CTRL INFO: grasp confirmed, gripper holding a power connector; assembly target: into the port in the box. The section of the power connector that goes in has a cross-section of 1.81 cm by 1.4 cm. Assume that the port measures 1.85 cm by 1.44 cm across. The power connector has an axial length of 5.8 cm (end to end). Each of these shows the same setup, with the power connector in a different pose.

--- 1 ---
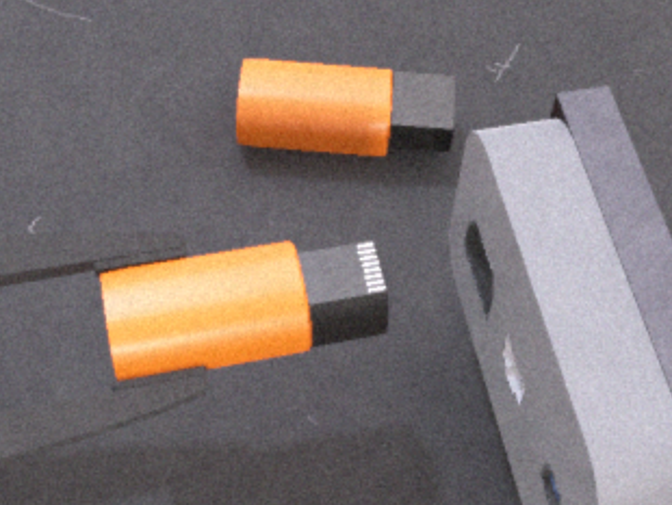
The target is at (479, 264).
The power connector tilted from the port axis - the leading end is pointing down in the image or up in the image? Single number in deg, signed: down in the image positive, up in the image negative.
0
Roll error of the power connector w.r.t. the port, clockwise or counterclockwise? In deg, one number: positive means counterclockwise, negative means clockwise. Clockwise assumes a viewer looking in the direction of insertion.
0

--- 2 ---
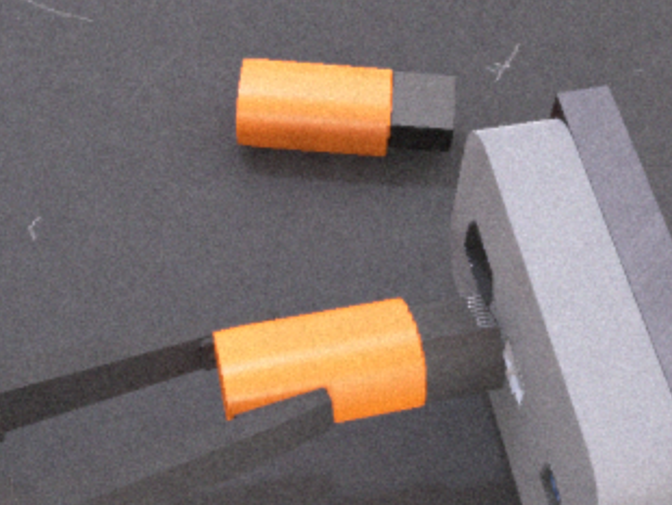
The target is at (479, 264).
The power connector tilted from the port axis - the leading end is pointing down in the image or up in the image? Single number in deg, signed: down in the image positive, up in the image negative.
0
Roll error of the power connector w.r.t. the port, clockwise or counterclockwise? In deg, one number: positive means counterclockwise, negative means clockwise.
27

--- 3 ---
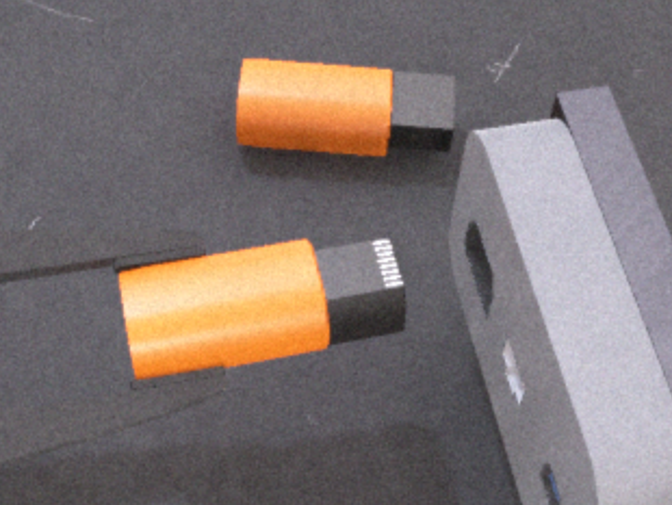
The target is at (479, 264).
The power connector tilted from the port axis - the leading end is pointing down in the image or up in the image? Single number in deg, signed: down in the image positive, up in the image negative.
0
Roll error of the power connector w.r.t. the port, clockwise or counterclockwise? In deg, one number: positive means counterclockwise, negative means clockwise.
3

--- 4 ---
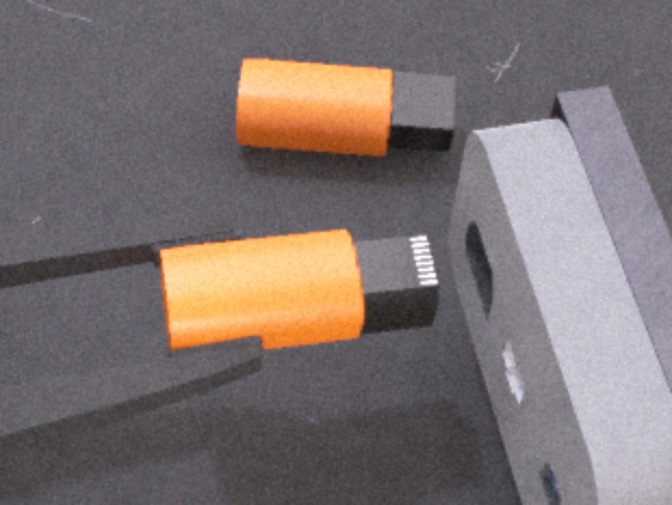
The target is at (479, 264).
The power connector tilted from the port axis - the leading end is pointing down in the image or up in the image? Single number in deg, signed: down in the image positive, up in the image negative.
3
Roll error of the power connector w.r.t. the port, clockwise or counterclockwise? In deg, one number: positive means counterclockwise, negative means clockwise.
-2

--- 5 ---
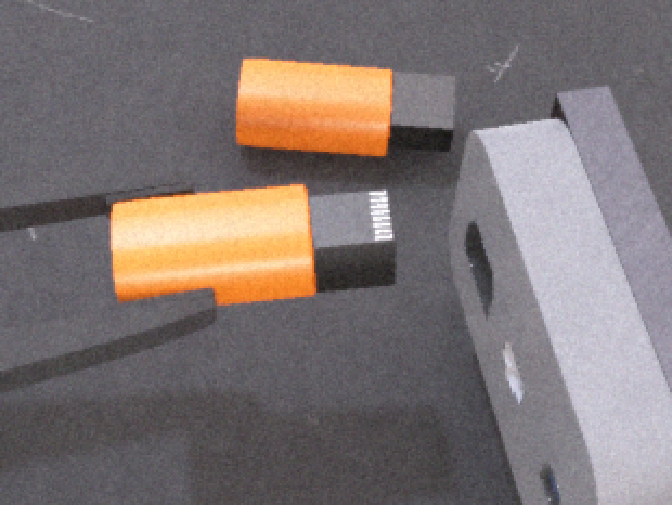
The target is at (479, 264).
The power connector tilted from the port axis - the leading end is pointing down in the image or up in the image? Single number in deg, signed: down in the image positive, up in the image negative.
4
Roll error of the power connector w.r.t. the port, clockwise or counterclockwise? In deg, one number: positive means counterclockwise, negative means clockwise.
0
